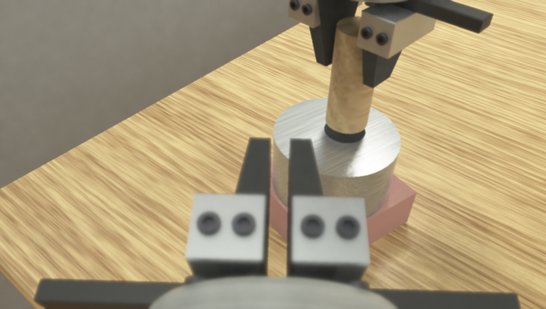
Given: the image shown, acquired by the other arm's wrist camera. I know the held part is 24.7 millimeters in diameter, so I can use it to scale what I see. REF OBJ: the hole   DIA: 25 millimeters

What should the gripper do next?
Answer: It's lined up and straight, so push it straight in.
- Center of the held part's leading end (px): (346, 120)
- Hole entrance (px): (344, 130)
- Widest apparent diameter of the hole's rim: 42 px
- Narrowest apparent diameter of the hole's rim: 25 px
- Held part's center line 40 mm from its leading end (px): (355, 60)
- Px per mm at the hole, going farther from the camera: 1.0
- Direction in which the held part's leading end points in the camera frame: [-0.02, 0.75, 0.66]
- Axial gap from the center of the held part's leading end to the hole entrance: 7.0 mm
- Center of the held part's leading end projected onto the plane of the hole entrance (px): (344, 130)
